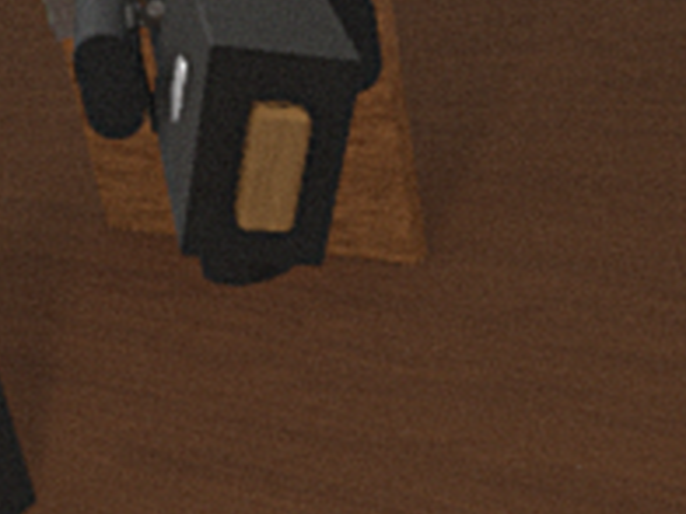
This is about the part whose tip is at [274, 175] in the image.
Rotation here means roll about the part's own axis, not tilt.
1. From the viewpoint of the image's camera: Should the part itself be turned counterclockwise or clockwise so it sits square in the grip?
counterclockwise

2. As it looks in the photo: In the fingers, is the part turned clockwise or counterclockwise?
clockwise

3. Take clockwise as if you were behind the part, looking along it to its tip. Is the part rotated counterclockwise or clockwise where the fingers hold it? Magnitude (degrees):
counterclockwise, 19°

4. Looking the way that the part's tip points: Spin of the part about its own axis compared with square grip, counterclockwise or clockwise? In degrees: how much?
counterclockwise, 19°
